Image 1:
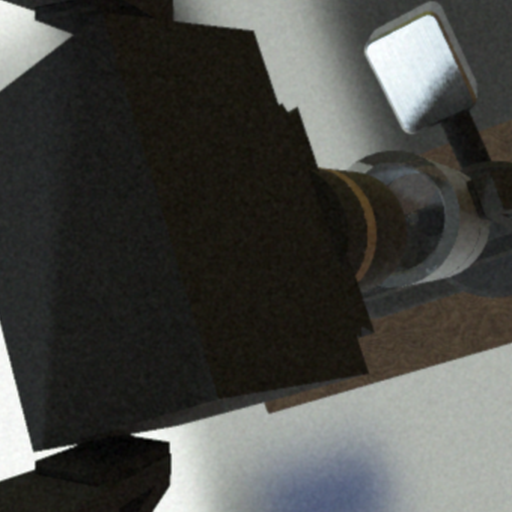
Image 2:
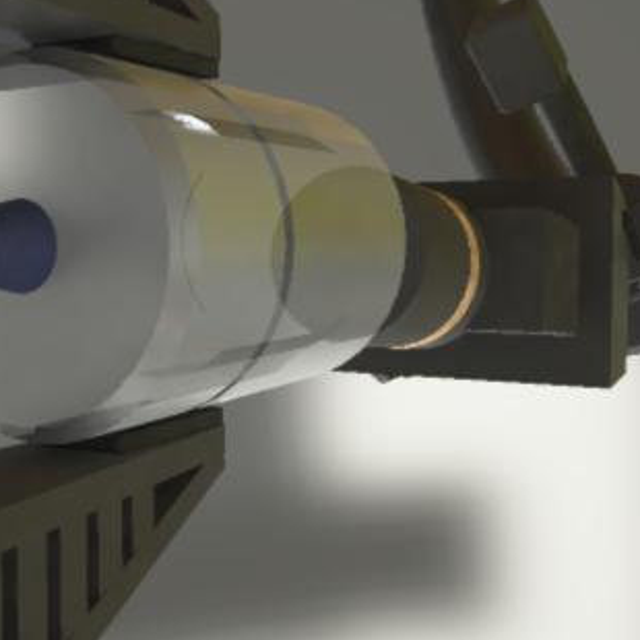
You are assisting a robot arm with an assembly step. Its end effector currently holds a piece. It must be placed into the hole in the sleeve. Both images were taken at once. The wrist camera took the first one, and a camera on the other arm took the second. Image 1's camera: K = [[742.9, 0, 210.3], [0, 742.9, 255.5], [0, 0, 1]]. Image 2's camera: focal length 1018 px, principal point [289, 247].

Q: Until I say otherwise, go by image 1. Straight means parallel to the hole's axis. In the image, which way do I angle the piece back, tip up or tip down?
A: Tip down
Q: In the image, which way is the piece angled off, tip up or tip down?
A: Tip up
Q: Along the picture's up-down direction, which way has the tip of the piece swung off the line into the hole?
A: Upward
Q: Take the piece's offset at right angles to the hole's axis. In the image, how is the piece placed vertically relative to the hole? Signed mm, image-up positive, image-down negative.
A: -3.8 mm
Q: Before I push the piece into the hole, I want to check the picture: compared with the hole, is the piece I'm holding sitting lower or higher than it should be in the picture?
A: lower
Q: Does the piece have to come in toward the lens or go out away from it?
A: in
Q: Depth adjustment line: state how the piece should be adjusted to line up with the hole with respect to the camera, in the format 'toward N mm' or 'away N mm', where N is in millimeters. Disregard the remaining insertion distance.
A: toward 0.7 mm
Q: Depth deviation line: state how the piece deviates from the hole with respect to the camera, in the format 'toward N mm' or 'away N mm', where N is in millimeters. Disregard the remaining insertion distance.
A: away 0.7 mm
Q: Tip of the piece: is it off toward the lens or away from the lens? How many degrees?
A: Toward the lens, 6.2°
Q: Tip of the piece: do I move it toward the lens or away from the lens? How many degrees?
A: Away from the lens, 6.2°
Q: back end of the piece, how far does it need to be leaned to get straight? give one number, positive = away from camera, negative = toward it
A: -6.2°
